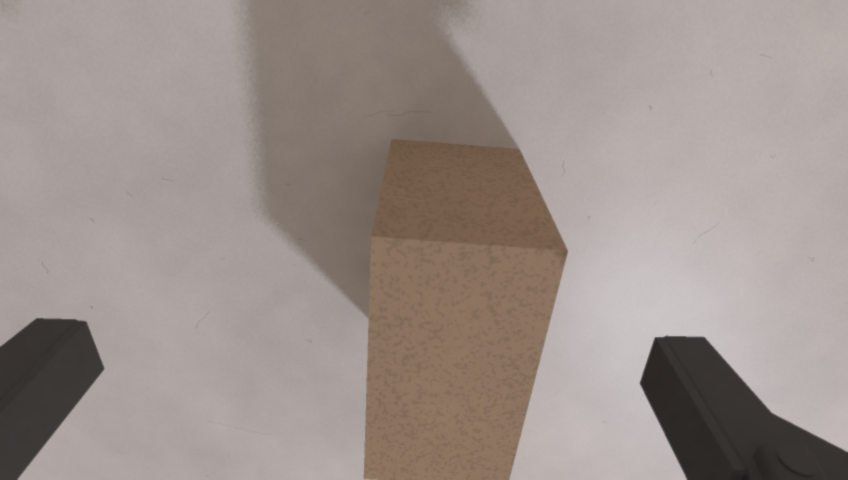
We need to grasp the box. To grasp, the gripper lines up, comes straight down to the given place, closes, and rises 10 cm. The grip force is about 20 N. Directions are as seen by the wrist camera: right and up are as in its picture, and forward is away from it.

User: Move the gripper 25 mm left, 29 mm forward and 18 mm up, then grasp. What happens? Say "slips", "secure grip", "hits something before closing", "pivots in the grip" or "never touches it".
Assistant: hits something before closing

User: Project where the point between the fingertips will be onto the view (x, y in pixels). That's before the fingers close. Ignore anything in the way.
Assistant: [284, 251]

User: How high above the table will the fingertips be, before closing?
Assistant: 35 mm

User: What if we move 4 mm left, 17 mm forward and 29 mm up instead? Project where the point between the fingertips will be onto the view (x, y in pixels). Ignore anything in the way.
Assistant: [360, 205]

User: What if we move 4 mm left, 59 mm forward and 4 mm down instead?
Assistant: [377, 321]

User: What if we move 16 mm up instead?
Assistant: [372, 269]

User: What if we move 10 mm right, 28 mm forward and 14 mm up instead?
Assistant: [423, 268]

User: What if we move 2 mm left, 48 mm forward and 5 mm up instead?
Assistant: [383, 295]

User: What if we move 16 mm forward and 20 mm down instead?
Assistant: [379, 427]
